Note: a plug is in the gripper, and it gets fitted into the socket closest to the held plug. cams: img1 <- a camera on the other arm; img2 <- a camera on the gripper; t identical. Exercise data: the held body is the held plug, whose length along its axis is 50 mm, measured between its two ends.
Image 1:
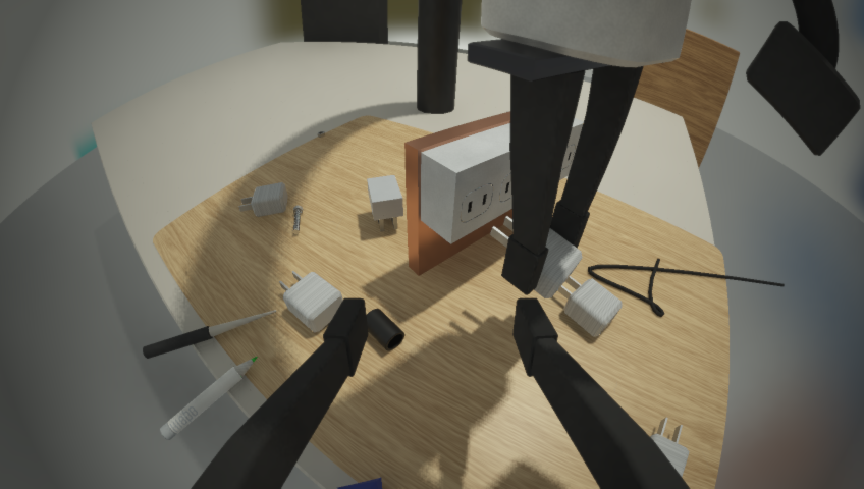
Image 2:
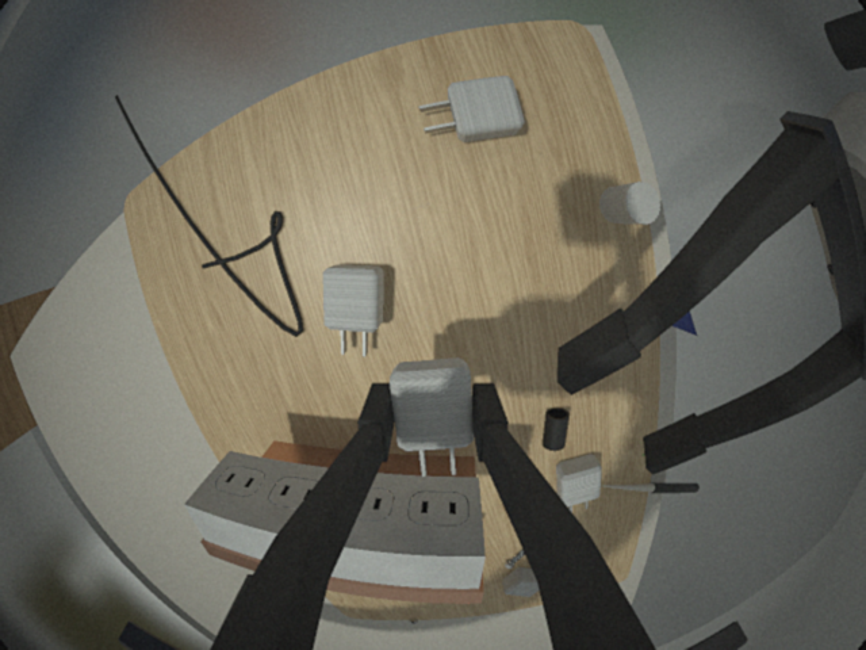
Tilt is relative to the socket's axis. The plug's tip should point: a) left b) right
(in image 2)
a

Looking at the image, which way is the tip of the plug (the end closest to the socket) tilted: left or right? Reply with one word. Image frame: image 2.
right

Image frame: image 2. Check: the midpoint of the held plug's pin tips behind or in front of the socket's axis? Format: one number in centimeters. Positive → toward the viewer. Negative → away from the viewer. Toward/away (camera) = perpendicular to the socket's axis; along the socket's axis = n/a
-0.57

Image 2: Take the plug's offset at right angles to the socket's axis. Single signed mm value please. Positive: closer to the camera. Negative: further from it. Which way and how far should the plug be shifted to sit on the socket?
5.7

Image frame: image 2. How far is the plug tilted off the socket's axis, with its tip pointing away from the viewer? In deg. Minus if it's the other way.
-8

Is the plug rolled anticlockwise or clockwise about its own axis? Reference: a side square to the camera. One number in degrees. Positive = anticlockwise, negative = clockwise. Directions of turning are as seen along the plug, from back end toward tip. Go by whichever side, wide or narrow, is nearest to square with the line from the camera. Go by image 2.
-2
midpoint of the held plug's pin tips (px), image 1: (498, 225)
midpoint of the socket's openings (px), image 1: (477, 203)
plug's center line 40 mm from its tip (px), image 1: (553, 267)
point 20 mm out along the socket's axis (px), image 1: (502, 219)
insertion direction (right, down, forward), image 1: [-0.66, -0.53, 0.54]
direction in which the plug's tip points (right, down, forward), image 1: [-0.71, -0.59, 0.39]
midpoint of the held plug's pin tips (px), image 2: (438, 472)
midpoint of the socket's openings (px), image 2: (438, 507)
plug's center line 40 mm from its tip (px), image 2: (431, 388)
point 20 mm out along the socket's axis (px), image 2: (439, 476)
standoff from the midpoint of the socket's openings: 1.76 cm
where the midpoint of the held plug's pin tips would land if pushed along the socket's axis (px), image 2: (438, 499)
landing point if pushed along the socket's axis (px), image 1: (476, 210)

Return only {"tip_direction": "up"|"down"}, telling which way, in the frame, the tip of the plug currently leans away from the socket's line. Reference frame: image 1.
{"tip_direction": "up"}

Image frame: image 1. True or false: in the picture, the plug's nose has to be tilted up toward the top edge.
False
